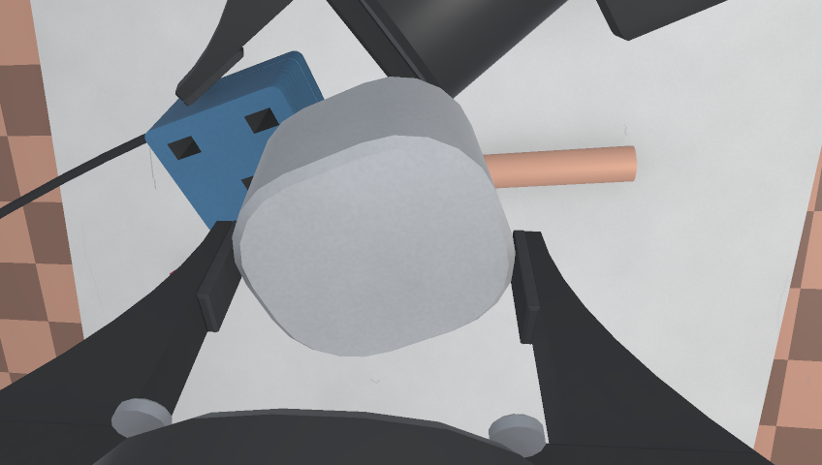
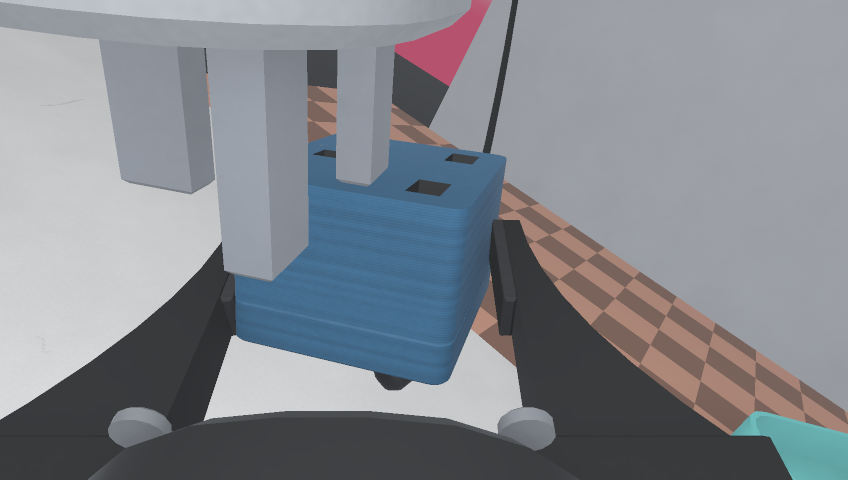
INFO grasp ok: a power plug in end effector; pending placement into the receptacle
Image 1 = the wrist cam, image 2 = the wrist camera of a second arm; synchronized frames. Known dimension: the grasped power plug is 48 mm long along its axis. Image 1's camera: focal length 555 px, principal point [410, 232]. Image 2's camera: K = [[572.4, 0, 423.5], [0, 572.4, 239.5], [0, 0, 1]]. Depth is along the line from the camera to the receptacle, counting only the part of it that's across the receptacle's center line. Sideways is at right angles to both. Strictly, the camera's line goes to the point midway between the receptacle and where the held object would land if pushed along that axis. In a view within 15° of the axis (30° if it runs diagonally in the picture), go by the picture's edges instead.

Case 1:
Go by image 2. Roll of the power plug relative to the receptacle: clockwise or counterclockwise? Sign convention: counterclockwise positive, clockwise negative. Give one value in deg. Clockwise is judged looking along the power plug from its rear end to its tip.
1.5
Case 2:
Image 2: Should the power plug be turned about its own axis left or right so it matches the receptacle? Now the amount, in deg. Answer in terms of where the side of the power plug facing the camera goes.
left, 1.5°
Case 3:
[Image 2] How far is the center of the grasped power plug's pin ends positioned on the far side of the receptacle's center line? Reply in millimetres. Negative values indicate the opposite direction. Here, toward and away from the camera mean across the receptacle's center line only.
-30.4
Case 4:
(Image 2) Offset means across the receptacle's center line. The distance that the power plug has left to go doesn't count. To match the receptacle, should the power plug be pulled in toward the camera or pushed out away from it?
Pushed out
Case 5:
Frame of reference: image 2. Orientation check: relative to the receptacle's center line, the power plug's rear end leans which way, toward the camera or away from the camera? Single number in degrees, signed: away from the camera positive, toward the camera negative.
-6.1
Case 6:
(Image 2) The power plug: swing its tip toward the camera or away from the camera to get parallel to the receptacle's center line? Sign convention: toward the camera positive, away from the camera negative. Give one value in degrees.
6.1
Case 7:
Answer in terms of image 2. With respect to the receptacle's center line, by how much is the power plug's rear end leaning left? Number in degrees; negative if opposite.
1.4
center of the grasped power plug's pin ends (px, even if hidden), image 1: [376, 145]
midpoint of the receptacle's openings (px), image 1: [242, 167]
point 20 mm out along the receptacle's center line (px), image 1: [217, 211]
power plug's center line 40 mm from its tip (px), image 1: [377, 238]
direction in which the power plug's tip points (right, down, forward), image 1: [-0.05, -0.55, 0.83]
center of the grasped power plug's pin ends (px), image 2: [235, 196]
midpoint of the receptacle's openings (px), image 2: [388, 162]
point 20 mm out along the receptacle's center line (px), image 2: [398, 26]
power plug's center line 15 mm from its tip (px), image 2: [224, 39]
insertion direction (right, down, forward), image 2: [-0.09, 0.94, 0.34]
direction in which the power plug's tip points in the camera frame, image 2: [-0.08, 0.89, 0.44]
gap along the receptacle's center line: 2.5 mm
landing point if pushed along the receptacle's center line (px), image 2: [236, 219]
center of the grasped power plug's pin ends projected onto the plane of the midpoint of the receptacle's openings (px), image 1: [377, 140]
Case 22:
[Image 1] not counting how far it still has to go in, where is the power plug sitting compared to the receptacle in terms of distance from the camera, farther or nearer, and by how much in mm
nearer, 21.7 mm
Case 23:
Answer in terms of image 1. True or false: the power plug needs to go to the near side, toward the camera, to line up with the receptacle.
False
